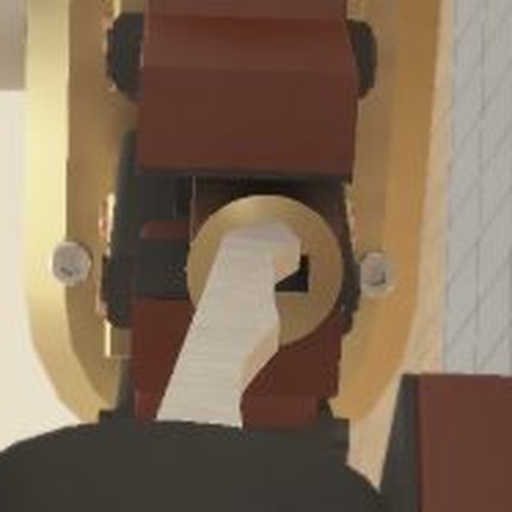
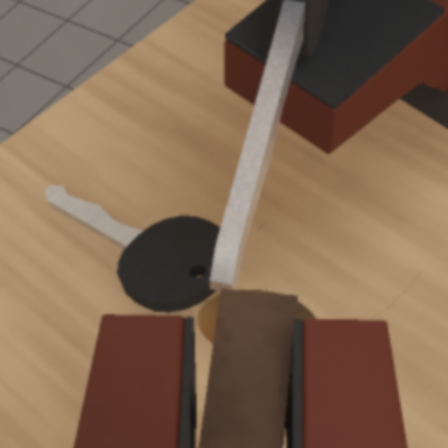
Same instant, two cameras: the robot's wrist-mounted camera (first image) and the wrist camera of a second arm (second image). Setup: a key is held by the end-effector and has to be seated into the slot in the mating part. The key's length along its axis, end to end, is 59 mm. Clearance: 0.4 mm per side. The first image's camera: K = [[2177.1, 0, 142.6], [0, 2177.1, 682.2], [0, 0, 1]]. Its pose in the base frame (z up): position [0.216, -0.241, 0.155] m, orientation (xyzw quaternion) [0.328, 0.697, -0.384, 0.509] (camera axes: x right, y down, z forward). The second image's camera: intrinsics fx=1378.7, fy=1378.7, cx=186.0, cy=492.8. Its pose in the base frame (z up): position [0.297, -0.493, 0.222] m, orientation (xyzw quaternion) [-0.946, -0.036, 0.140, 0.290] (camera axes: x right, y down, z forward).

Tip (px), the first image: [270, 235]
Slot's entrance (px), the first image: [264, 272]
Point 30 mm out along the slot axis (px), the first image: [275, 409]
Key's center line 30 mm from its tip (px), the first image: [209, 422]
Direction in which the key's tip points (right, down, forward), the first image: [0.18, -0.57, 0.81]
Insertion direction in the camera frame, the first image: [0.03, -0.47, 0.88]
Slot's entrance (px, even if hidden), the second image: [257, 325]
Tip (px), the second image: [221, 286]
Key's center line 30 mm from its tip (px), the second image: [287, 45]
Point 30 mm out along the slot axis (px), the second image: [285, 101]
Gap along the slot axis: 4.4 mm
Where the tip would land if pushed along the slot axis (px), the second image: [216, 322]
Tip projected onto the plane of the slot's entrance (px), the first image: [269, 219]
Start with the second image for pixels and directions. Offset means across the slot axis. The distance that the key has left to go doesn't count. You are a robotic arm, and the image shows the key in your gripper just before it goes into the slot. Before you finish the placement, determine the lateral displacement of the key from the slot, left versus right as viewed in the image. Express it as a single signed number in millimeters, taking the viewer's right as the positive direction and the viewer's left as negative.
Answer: -4.2 mm
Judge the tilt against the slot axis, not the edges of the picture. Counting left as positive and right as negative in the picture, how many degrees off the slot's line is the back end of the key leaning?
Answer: -7°
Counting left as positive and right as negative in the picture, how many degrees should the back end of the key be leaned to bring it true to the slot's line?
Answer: 7°
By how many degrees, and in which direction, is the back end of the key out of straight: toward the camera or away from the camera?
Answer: 9°, toward the camera
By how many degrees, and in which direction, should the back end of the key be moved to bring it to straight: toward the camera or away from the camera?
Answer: 9°, away from the camera
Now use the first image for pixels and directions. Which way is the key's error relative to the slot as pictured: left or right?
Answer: Right
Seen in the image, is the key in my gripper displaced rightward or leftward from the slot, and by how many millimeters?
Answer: Rightward, 0.7 mm
